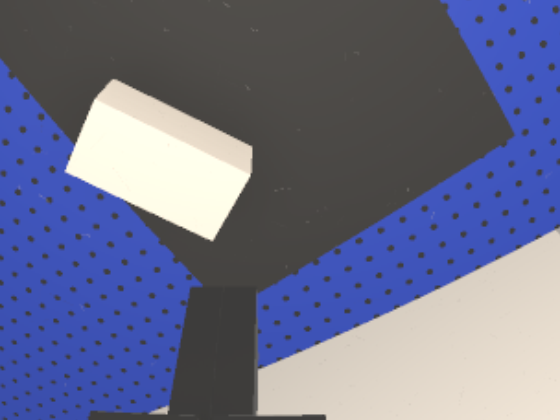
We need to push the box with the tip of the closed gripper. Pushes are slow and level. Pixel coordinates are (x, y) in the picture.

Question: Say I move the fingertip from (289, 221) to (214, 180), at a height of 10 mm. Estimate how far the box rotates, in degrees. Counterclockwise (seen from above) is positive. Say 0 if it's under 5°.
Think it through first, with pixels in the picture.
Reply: In the picture, it goes mostly left.
The center of mass is at (161, 158). Projected to the push's height, it's at (163, 152).
The push's line passes through the center of mass.
Pushing left, through the center of mass, slides it with almost no turn.
Answer: 0
